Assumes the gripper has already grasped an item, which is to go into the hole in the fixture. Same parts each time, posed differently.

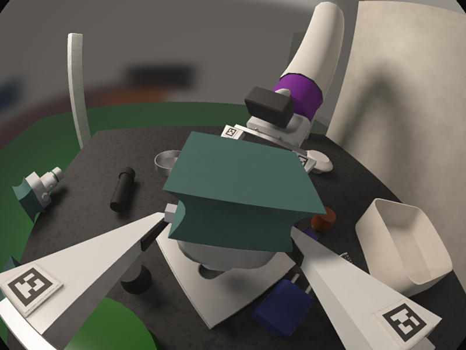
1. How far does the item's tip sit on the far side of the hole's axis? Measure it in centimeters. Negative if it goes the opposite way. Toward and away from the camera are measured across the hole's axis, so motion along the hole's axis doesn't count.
-0.26
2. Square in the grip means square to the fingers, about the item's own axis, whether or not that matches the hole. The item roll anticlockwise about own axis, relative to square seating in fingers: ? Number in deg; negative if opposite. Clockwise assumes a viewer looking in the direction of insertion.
1.9
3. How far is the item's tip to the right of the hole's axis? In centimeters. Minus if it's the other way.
0.22
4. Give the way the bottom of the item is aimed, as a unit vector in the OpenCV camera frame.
[-0.21, 0.78, 0.58]

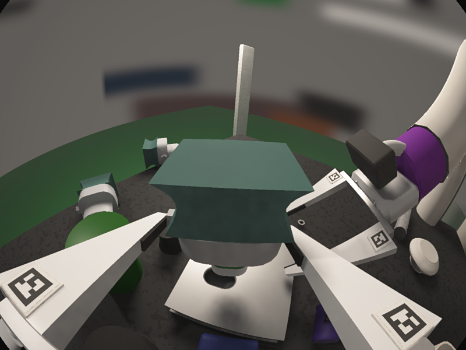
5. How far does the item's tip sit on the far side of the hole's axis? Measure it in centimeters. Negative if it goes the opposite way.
-0.13
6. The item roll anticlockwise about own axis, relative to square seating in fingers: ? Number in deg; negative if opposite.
0.0
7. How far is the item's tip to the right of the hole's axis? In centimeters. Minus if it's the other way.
0.71
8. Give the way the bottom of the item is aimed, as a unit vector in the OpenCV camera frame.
[-0.03, 0.86, 0.51]

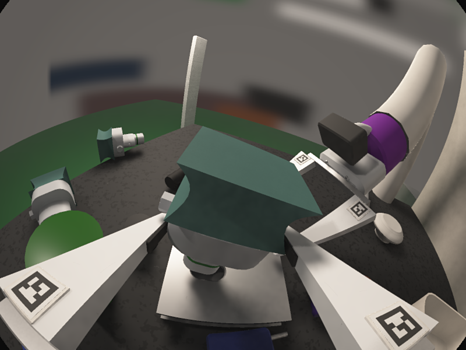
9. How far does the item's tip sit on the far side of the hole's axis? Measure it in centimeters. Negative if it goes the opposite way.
-0.04
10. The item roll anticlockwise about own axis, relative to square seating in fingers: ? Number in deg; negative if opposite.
0.3
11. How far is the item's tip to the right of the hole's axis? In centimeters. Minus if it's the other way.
-0.66
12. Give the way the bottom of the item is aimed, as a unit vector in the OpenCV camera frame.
[-0.38, 0.80, 0.47]

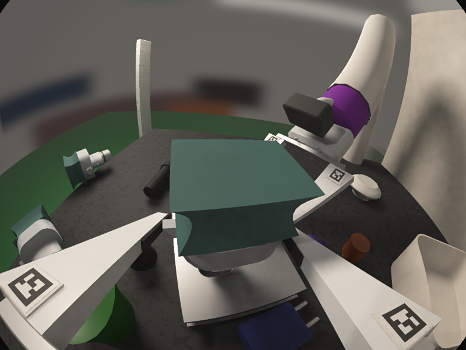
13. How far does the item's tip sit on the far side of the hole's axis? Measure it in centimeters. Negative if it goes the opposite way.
-0.03
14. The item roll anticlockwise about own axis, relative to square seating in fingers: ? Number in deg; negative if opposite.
17.8
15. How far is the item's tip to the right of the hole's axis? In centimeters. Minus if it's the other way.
0.37
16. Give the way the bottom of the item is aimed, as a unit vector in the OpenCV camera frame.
[-0.15, 0.79, 0.59]

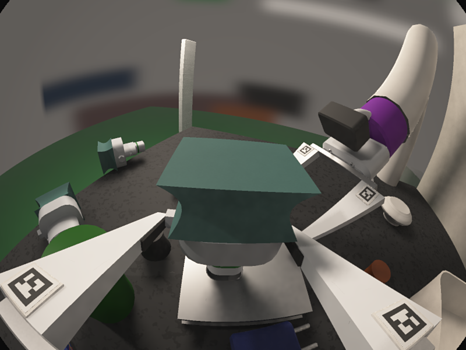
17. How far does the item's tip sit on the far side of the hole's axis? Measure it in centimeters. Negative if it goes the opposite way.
0.00
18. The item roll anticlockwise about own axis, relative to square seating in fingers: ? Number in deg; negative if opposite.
4.4
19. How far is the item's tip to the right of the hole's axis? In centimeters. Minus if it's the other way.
0.00
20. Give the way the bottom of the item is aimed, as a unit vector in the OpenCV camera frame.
[-0.10, 0.85, 0.52]

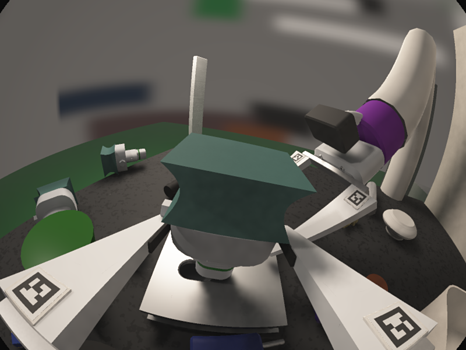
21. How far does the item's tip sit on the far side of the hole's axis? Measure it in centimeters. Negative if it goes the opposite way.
-0.20
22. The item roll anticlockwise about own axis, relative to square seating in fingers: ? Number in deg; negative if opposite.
0.0
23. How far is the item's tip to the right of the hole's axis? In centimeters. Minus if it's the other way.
1.29
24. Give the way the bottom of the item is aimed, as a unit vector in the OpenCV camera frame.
[-0.20, 0.88, 0.43]

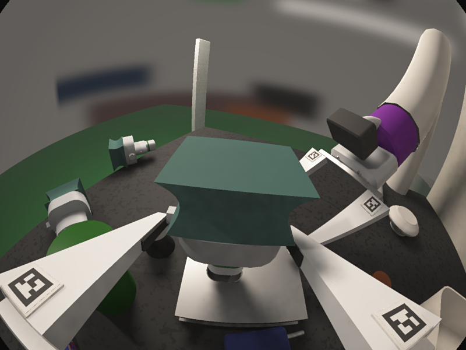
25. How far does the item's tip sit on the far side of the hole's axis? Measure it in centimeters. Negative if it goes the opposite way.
0.00
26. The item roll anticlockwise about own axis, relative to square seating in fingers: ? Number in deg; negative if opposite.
0.0
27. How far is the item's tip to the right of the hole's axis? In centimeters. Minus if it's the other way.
0.00
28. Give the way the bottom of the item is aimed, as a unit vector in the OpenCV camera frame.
[-0.10, 0.84, 0.53]
